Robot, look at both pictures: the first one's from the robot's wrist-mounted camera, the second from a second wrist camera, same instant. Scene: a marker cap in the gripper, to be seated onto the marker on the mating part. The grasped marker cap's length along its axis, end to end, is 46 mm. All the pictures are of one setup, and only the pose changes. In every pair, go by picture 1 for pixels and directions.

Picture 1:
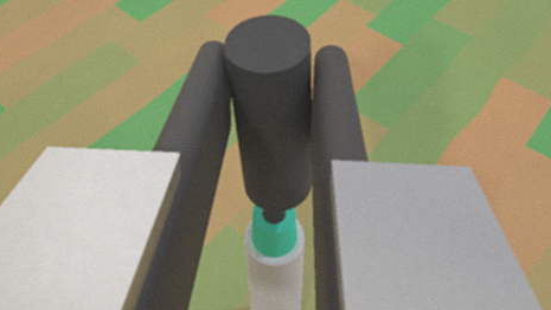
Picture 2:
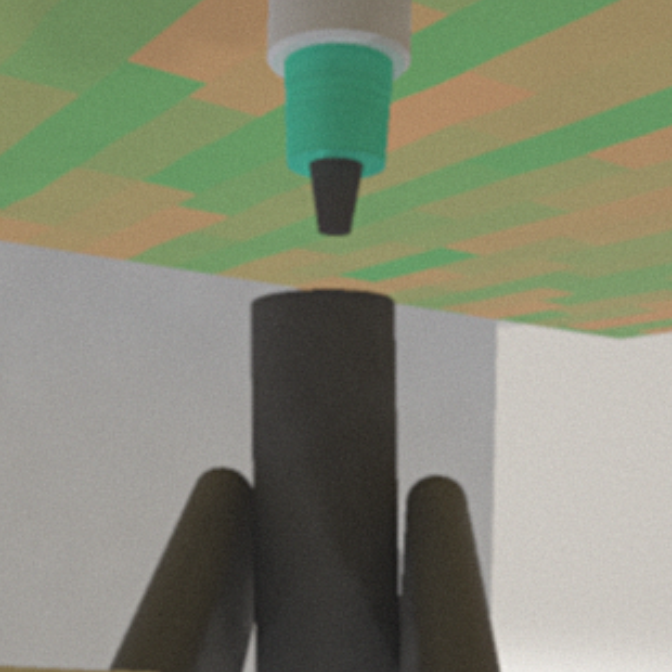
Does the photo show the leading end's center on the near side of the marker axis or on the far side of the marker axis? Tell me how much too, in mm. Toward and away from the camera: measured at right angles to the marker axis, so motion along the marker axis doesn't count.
Near side, 1 mm
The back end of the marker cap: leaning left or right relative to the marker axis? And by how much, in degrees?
Left, 2 degrees
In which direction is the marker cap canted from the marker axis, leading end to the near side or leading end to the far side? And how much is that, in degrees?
Near side, 1 degree
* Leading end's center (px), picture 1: (277, 182)
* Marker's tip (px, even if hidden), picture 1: (273, 197)

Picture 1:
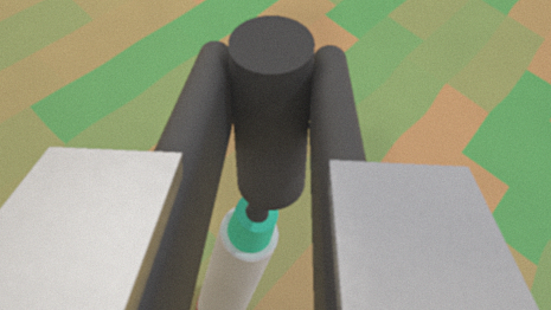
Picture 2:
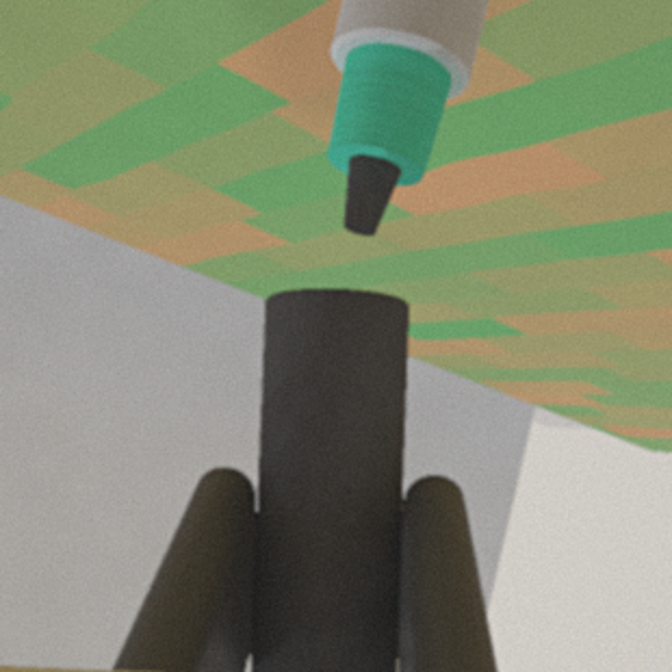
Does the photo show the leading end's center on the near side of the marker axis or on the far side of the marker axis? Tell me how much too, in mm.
0 mm
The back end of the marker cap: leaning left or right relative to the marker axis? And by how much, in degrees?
Left, 12 degrees
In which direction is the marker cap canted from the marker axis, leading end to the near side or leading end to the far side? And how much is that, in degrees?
0 degrees
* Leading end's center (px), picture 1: (271, 181)
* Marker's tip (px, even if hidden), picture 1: (262, 197)

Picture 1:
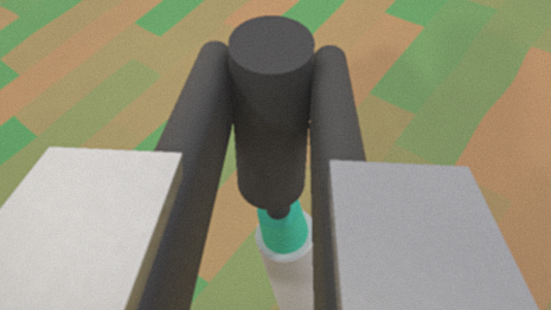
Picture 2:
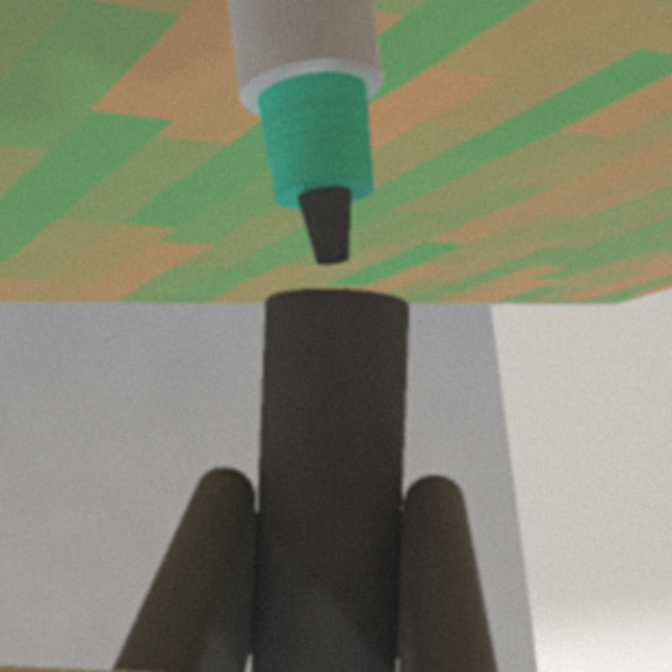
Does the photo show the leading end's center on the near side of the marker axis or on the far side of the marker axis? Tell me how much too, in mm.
0 mm
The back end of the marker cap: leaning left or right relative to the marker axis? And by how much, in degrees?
Right, 9 degrees
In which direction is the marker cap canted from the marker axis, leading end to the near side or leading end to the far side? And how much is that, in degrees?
Far side, 3 degrees
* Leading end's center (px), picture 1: (271, 181)
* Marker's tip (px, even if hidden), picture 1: (273, 191)
